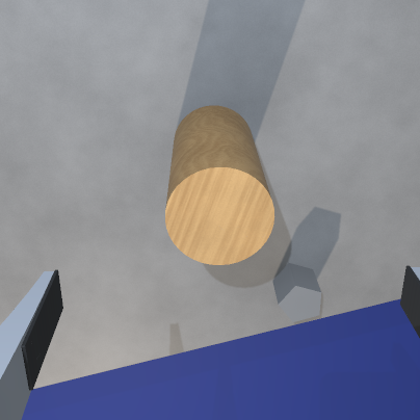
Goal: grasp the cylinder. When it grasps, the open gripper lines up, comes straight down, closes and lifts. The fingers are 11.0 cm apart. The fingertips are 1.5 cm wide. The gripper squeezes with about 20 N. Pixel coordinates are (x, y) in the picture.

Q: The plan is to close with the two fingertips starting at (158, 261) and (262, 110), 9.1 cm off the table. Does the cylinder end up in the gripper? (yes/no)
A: yes
